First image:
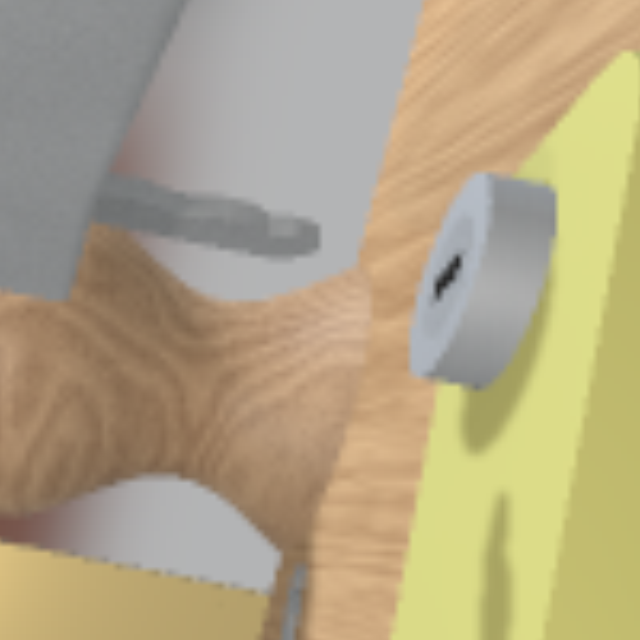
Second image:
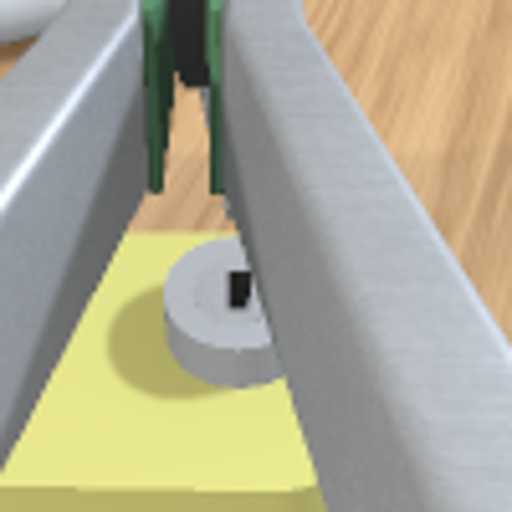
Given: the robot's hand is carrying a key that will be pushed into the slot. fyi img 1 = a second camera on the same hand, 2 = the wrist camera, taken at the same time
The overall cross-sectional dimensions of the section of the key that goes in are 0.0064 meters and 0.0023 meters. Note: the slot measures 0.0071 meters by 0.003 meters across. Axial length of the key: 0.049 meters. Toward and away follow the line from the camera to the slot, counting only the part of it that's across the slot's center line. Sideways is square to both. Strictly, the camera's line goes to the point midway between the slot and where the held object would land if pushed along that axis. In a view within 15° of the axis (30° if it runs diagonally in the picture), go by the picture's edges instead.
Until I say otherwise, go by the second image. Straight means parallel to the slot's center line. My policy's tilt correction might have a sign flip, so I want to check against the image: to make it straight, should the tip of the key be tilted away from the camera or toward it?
The tip should be tilted toward the camera.

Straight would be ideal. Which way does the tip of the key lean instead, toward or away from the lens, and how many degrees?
Away from the lens, 11.0°

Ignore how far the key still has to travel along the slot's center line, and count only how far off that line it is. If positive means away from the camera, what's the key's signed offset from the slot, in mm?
-1.8 mm

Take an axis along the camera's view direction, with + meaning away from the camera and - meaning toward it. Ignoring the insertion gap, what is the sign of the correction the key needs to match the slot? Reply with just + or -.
+

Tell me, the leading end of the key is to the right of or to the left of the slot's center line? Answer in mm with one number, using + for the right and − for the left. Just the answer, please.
0.0

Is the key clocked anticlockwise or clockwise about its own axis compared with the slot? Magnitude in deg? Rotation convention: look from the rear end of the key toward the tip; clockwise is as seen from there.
Unclear from this view: probably between 22.0 degrees clockwise and 12.0 degrees anticlockwise. I'd look again from closer, or from another side.

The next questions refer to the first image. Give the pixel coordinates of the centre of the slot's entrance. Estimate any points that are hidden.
(447, 277)

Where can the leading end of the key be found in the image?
(315, 241)

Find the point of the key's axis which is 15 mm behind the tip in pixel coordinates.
(182, 213)

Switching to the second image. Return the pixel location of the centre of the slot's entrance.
(238, 289)

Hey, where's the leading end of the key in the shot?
(236, 212)

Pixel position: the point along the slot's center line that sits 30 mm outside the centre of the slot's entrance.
(233, 107)

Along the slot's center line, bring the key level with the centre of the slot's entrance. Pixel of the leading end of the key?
(238, 300)

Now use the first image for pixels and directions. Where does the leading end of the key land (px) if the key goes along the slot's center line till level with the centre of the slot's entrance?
(454, 268)
